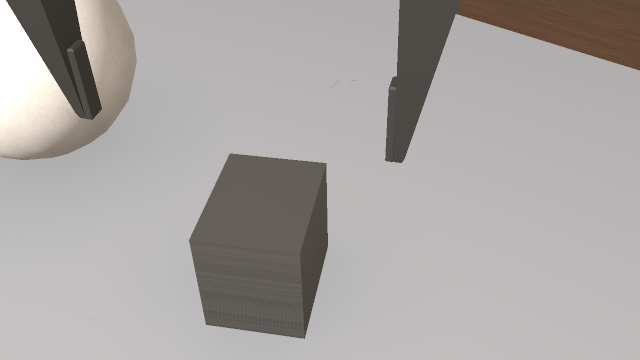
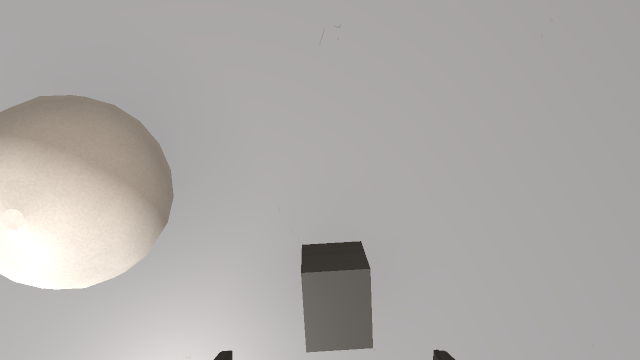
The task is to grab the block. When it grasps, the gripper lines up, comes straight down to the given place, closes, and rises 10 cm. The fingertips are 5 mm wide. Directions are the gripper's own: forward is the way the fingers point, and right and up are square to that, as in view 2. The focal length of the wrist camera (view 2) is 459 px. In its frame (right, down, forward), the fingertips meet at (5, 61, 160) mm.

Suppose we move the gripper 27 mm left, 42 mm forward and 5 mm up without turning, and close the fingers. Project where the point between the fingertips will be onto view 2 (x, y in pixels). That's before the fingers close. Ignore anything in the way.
(265, 289)

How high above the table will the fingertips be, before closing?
13 mm

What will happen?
A finger hits the block on the way in.

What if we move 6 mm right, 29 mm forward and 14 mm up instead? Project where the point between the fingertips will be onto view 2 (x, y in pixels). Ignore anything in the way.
(343, 283)

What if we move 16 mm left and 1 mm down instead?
(286, 358)

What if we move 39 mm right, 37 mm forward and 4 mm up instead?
(419, 297)
